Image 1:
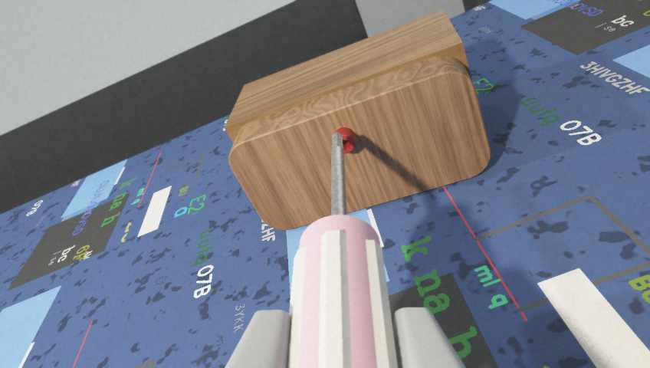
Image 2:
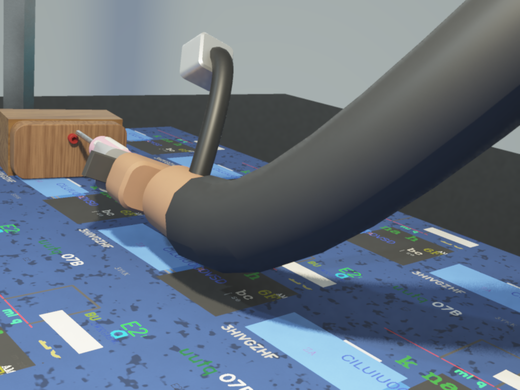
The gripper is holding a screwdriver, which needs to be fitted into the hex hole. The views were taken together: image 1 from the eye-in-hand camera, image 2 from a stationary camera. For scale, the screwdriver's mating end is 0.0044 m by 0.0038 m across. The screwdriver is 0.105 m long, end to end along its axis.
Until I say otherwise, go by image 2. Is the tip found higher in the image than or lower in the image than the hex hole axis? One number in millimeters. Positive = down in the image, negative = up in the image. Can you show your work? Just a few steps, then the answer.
Tip at (77, 132), hex hole at (74, 139)
Gap along the axis ≈ 7.8 mm
Pushed straight in, it lands at (75, 130)
Its miss has a component of 8.8 px up in the image
Scale that way ≈ 1.12 px/mm
Offset = 8.8 / 1.12 = 7.9 mm
=> -7.9
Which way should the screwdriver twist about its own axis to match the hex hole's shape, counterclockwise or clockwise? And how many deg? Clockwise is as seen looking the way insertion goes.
20° counterclockwise
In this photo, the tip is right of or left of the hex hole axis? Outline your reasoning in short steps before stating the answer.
Tip at (77, 132), hex hole at (74, 139)
Gap along the axis ≈ 7.8 mm
Pushed straight in, it lands at (75, 130)
Its miss has a component of 1.6 px right
Scale that way ≈ 1.14 px/mm
Offset = 1.6 / 1.14 = 1.4 mm
=> Right
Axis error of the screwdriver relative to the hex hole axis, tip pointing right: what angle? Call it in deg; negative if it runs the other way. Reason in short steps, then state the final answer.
Tip at (77, 132)
30 mm back along its center line: (89, 140)
If it were straight, that would be at (88, 140)
The difference has a component of 1.2 px right
At about 1.19 px/mm, that's 1.2 / 1.19 = 1.0 mm
Its rear end leans asin(1.0 / 30) = 2° that way, so its tip points left
=> -2
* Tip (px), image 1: (337, 137)
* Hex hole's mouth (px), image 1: (344, 144)
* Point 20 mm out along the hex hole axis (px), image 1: (343, 174)
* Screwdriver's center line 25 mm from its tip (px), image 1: (338, 176)
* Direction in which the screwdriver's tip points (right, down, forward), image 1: [0.01, -0.56, 0.83]
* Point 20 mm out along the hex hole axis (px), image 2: (81, 144)
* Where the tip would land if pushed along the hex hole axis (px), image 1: (337, 126)
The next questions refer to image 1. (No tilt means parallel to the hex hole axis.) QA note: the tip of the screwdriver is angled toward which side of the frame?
Left
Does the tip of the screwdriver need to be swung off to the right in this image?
Yes.
